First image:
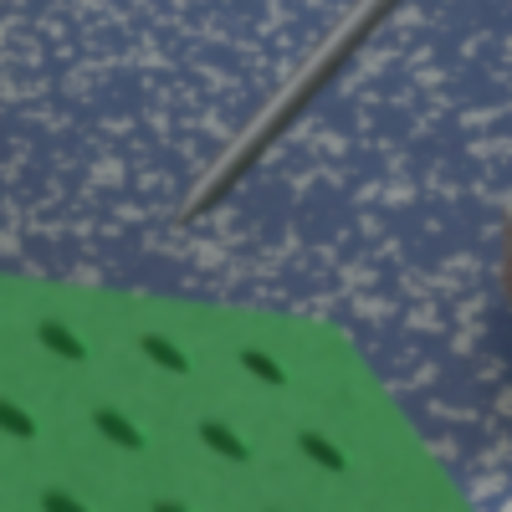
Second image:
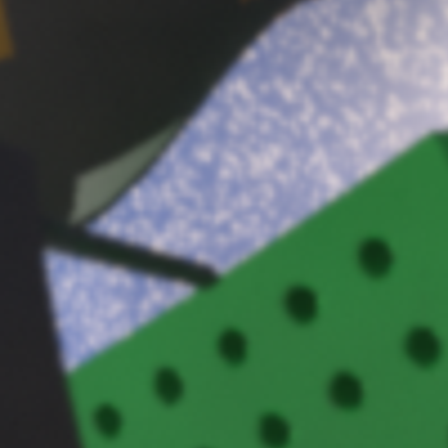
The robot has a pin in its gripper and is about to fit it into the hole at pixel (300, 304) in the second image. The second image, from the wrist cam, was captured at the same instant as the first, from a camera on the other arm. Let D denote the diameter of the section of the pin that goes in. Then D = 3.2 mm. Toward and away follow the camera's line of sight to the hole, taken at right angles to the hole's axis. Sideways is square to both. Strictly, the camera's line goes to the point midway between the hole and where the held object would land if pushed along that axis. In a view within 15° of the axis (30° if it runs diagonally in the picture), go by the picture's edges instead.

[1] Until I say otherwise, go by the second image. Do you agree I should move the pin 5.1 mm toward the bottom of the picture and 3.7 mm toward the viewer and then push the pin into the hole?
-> No. Tilt the pin's rear end 9 degrees toward the bottom of the picture and 17 degrees away from the viewer, pivoting on its tip. Then make that move, and guide it straight in.
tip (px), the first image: (171, 229)
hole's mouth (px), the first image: (167, 352)
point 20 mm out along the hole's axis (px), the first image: (269, 187)
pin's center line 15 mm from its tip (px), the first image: (277, 112)
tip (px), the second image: (220, 280)
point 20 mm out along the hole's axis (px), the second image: (202, 328)
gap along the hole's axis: 9.9 mm
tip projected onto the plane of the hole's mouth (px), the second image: (267, 270)
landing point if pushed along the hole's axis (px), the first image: (123, 309)
